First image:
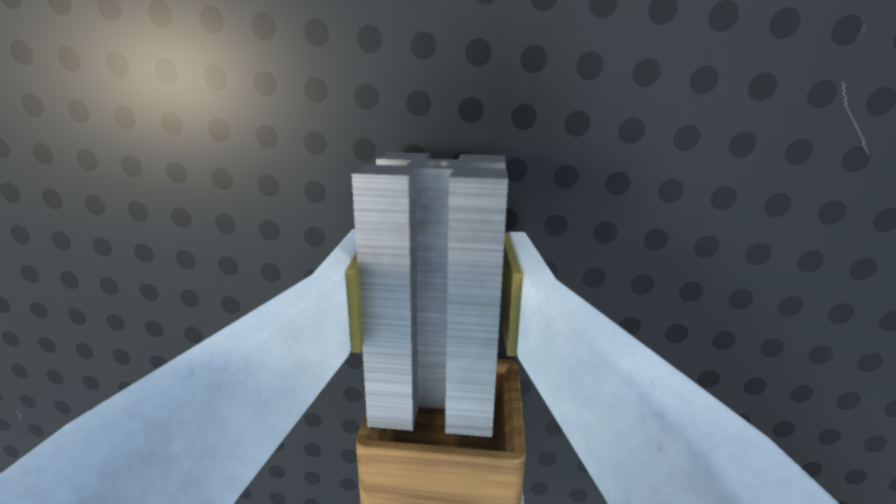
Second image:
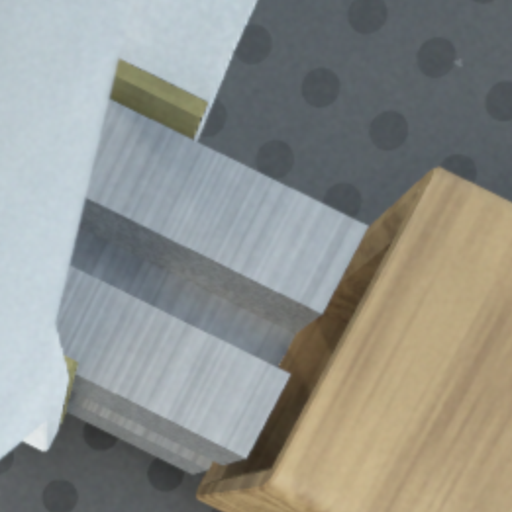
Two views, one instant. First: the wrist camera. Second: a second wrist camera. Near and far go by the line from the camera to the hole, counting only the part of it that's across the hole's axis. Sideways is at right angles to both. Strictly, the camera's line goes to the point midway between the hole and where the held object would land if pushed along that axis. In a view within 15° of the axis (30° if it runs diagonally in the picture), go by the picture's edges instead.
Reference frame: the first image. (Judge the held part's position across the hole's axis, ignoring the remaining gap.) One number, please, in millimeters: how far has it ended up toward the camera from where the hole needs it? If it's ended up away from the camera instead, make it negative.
+1 mm

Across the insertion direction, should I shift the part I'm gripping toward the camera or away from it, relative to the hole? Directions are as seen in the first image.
I should shift it away from the camera.

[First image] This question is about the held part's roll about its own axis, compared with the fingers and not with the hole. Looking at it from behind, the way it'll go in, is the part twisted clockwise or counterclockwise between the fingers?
clockwise

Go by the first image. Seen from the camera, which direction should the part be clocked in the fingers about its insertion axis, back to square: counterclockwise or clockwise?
counterclockwise

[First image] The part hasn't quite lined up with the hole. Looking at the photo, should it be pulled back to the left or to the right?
It should be pulled back to the right.
